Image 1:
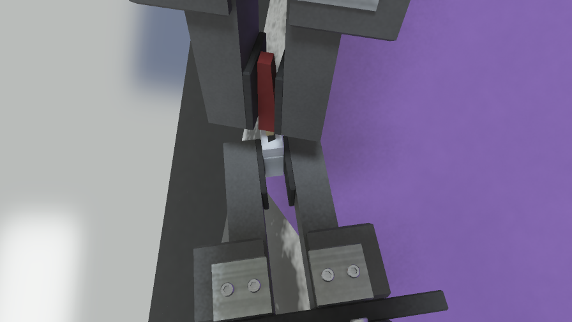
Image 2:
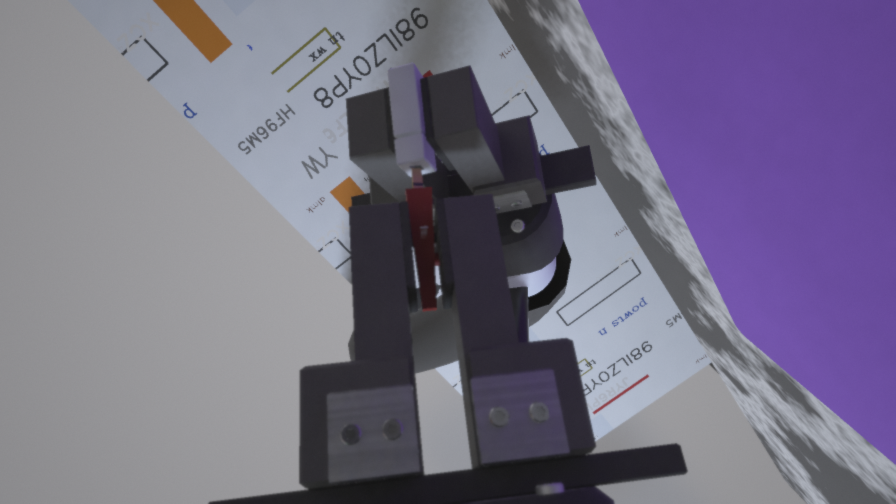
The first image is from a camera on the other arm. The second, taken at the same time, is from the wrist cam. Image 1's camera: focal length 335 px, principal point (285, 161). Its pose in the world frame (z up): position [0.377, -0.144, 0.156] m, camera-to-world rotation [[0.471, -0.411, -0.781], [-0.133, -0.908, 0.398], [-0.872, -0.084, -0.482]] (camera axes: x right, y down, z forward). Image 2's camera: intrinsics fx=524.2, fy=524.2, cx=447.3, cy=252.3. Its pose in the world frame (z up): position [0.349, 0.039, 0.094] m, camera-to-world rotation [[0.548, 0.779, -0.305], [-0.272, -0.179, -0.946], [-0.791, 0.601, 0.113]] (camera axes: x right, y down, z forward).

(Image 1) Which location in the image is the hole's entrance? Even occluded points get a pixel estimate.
(271, 135)
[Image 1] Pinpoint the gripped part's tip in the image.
(271, 131)
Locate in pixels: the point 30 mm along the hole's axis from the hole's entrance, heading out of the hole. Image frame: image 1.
(268, 84)
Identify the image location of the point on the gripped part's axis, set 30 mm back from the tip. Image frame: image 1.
(267, 75)
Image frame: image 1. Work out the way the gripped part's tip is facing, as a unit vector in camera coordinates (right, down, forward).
[0.00, 0.43, 0.90]
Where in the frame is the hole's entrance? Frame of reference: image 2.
(417, 168)
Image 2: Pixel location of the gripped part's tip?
(416, 171)
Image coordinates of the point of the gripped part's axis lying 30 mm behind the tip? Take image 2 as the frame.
(427, 282)
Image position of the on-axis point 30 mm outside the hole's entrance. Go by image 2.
(429, 278)
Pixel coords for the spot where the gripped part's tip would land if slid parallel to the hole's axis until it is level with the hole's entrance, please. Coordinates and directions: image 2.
(415, 167)
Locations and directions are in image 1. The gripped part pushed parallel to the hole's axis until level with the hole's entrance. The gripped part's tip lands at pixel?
(271, 132)
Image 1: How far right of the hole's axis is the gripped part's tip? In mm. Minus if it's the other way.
-0.1
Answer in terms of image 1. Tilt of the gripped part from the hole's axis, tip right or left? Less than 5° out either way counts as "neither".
neither
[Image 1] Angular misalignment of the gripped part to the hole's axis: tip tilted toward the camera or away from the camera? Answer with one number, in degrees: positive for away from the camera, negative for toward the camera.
-2
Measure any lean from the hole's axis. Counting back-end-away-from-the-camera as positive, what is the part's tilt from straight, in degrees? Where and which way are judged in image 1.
2 degrees
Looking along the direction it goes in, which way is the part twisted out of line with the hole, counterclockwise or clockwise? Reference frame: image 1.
It's twisted 20° clockwise out of line.
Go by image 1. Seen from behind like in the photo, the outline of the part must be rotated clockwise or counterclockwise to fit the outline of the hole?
counterclockwise
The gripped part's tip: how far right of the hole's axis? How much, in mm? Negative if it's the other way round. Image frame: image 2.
-0.3
